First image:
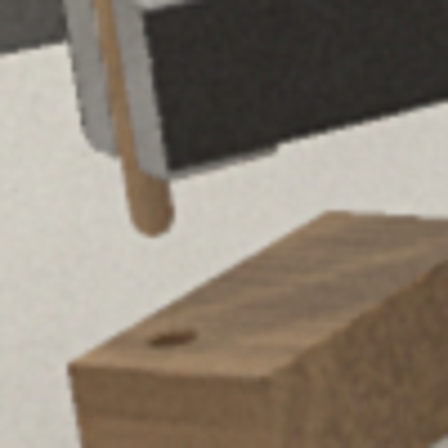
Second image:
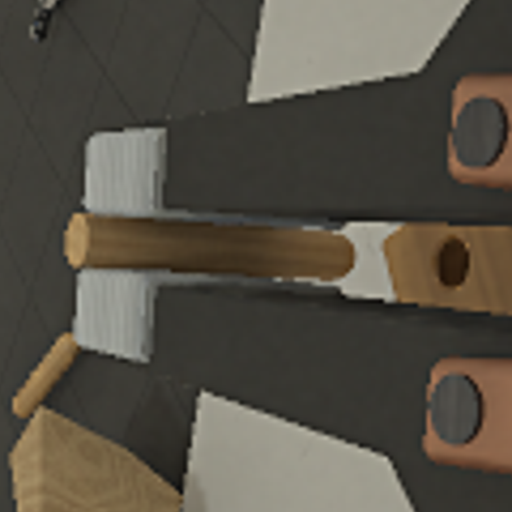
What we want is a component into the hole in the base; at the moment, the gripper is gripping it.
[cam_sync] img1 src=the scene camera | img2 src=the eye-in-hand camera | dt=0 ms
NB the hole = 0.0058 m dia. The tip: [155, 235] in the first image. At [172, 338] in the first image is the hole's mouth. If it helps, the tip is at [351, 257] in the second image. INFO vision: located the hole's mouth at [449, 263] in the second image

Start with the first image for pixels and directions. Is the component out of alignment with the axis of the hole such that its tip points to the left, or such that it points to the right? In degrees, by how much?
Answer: 0°

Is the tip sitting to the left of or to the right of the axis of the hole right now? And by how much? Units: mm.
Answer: 0.0 mm
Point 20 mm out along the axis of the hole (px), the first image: [147, 186]
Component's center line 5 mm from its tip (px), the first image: [149, 197]
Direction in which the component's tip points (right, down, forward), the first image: [0.07, 0.92, 0.39]
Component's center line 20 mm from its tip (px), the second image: [194, 247]
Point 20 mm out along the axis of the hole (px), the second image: [302, 254]
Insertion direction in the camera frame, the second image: [0.94, 0.04, 0.34]
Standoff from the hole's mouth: 13.6 mm
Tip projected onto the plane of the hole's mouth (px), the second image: [449, 263]
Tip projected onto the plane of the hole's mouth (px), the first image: [172, 338]
